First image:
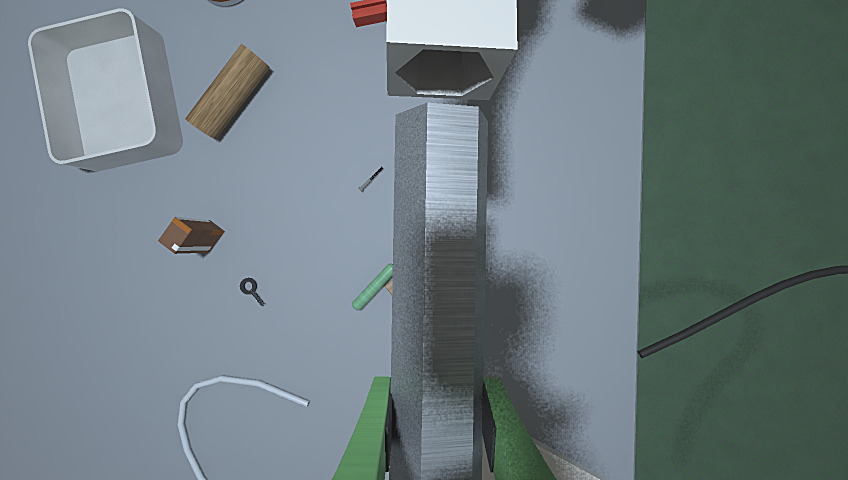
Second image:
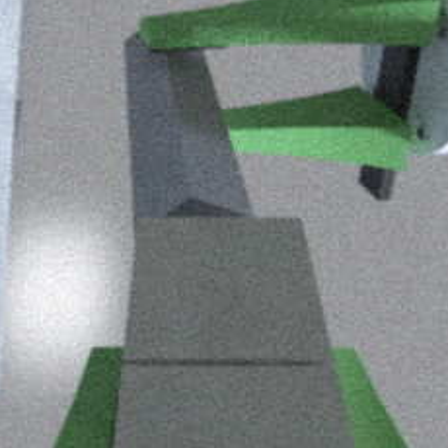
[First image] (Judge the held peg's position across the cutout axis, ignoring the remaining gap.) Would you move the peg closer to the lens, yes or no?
Yes
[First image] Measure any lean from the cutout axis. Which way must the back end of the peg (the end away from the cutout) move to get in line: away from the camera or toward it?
Toward it
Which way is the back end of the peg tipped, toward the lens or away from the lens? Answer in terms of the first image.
Away from the lens
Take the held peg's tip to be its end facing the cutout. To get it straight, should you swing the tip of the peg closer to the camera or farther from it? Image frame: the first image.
farther
